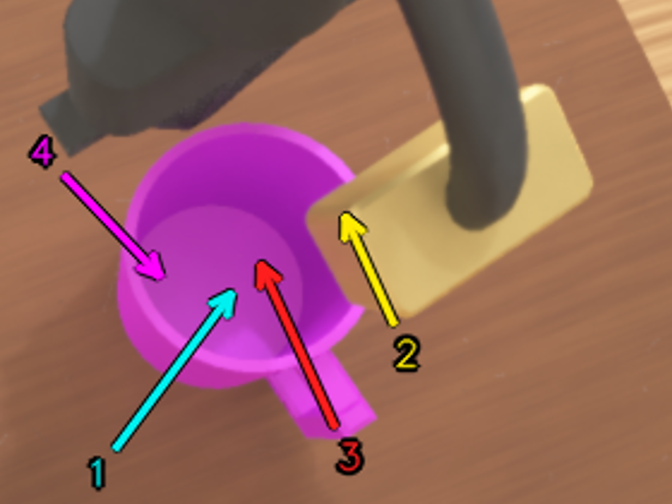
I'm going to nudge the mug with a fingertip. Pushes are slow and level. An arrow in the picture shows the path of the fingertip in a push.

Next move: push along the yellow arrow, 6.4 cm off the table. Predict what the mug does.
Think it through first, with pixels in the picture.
The push goes from [393, 323] to [345, 217].
In the picture, it goes mostly up.
The center of mass is at [235, 289]. Projected to the push's height, it's at [251, 272].
The push's line passes right of the center of mass.
Pushing up, right of the center of mass, turns it counterclockwise.
Answer: It slides, and turns counterclockwise by about 30° (seen from above).
